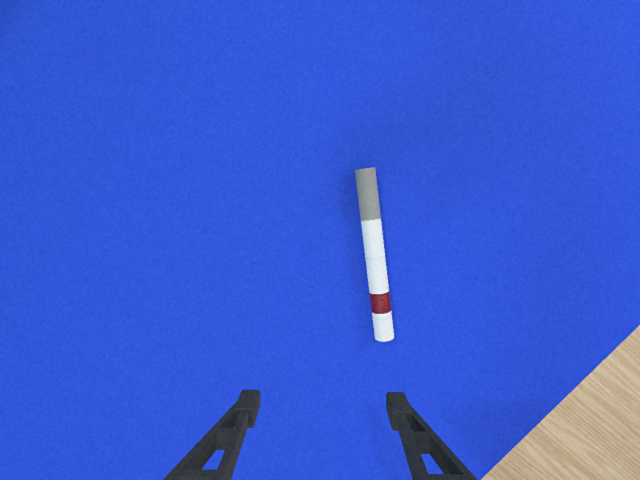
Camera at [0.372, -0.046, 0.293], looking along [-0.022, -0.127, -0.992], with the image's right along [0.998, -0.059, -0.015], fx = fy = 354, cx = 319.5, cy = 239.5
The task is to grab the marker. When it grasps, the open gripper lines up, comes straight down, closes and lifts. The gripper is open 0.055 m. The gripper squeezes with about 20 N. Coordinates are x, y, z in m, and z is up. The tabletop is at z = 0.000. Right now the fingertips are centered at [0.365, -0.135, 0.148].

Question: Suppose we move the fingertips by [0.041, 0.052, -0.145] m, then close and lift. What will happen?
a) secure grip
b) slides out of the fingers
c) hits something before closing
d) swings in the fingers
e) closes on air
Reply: a

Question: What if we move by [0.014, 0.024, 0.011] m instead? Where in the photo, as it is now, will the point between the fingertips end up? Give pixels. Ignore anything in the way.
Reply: [353, 357]

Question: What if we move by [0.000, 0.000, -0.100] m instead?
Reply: [323, 319]

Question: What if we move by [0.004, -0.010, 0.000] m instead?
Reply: [332, 420]

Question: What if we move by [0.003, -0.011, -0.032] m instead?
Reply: [330, 384]

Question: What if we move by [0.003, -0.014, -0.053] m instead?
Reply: [330, 369]

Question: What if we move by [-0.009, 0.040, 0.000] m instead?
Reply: [295, 313]

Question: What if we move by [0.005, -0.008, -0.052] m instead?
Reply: [333, 360]

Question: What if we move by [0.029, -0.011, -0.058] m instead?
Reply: [372, 358]
